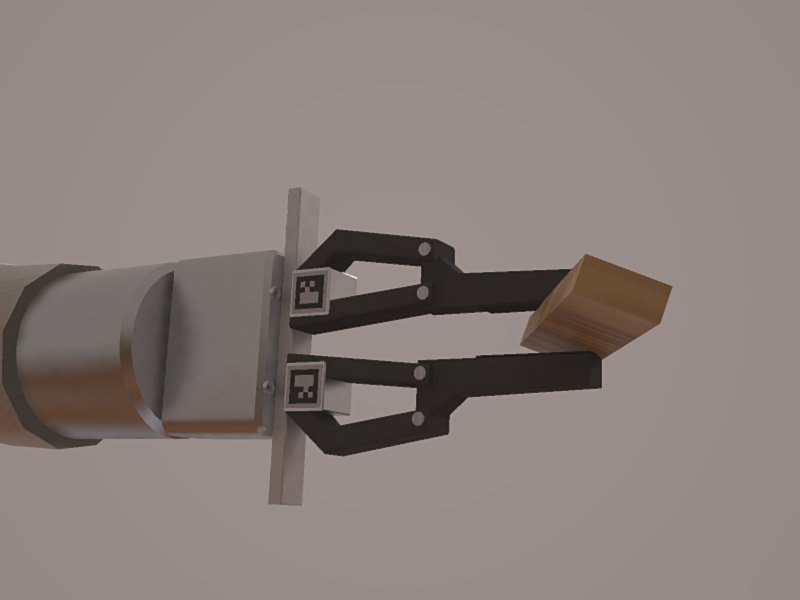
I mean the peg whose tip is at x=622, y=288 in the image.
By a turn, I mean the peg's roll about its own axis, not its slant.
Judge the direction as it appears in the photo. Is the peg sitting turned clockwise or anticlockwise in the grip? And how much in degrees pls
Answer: Clockwise, 18°
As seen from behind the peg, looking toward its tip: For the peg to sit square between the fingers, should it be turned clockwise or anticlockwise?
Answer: Clockwise
